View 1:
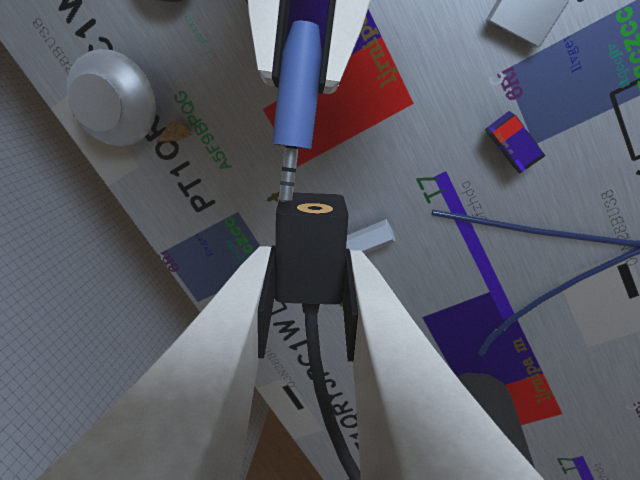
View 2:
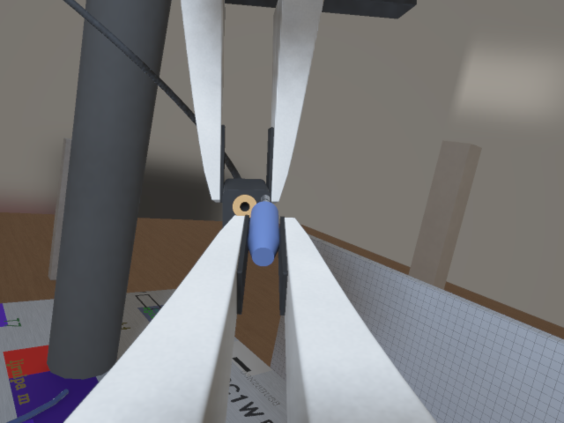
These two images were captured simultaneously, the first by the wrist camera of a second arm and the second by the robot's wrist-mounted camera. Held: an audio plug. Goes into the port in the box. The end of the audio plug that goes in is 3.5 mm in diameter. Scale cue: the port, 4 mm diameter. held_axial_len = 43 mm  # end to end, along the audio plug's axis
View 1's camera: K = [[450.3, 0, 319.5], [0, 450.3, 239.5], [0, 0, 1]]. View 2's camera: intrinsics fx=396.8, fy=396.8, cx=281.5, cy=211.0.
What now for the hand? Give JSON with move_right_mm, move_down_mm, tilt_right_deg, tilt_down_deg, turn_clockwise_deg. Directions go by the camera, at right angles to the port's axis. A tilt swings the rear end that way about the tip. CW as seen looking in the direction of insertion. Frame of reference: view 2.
{"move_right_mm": -8.0, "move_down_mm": 3.7, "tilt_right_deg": 5, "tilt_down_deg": -10, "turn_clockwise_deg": 0}

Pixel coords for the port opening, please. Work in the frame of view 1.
(315, 208)

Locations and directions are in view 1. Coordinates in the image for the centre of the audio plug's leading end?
(285, 201)

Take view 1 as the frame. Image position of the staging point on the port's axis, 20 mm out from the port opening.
(318, 131)

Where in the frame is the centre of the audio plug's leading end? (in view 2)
(265, 198)

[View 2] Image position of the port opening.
(244, 206)

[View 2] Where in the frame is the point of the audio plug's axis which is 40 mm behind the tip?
(263, 251)

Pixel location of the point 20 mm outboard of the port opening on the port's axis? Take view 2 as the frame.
(246, 220)

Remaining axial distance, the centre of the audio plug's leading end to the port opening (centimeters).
0.25 cm

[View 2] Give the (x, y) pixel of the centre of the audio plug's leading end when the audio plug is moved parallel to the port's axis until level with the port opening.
(264, 197)

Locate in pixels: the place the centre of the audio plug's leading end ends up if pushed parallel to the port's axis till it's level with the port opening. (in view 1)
(284, 211)

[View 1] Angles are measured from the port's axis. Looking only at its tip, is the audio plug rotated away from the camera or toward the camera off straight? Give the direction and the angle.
Toward the camera, 10.5°

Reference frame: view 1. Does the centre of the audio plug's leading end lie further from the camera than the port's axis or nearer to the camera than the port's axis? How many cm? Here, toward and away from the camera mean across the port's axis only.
Nearer, 0.39 cm

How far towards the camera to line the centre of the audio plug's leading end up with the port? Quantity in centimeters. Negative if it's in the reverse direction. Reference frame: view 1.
-0.39
